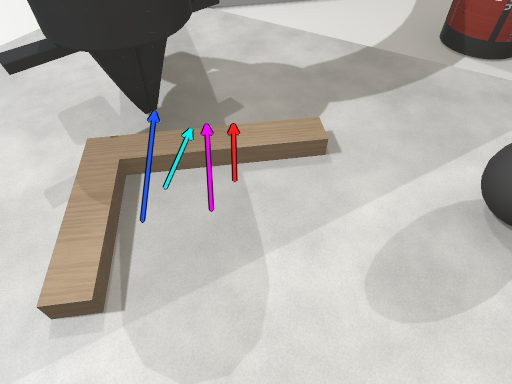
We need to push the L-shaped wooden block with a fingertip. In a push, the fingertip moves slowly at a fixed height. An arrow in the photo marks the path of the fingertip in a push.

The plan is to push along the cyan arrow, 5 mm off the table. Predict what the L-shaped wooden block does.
It slides along with almost no turn.

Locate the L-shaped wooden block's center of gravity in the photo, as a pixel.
(170, 173)
